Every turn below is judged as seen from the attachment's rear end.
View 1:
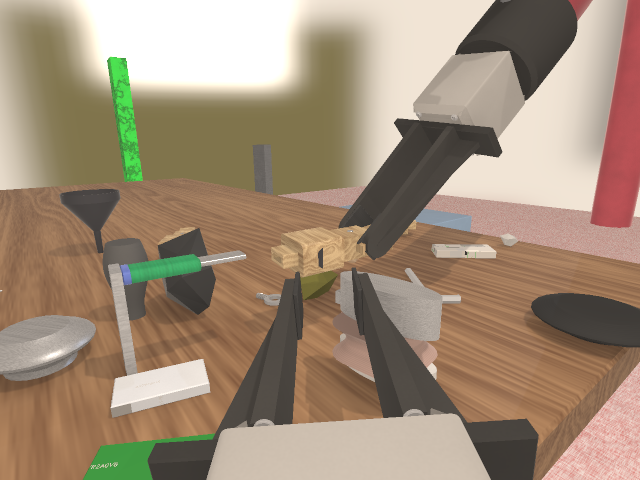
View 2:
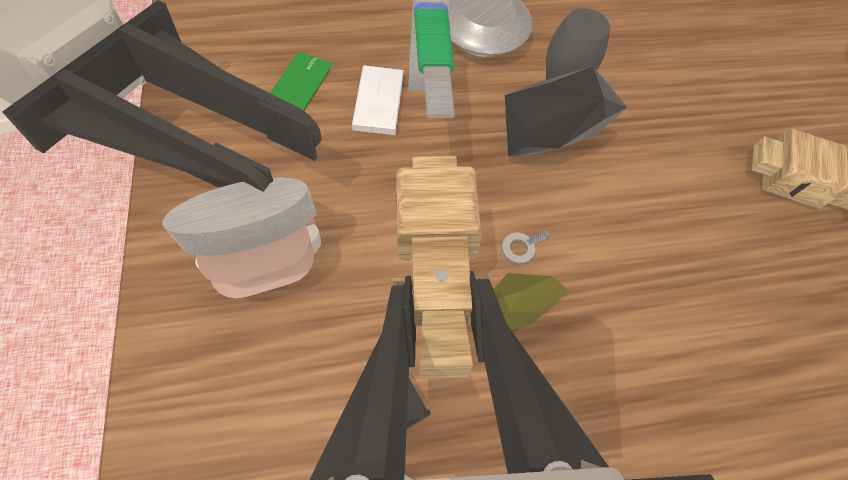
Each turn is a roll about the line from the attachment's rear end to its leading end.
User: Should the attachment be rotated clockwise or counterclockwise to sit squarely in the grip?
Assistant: Counterclockwise
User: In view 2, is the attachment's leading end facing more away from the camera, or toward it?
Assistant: Away
